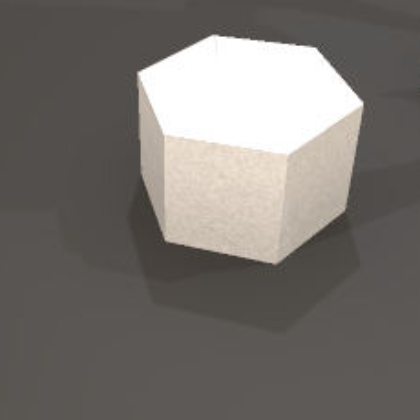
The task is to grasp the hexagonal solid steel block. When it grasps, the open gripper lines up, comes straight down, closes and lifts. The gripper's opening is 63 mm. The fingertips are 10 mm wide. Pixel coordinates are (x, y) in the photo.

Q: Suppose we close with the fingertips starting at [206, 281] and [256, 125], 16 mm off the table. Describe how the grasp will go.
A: A finger hits the hexagonal solid steel block on the way in.
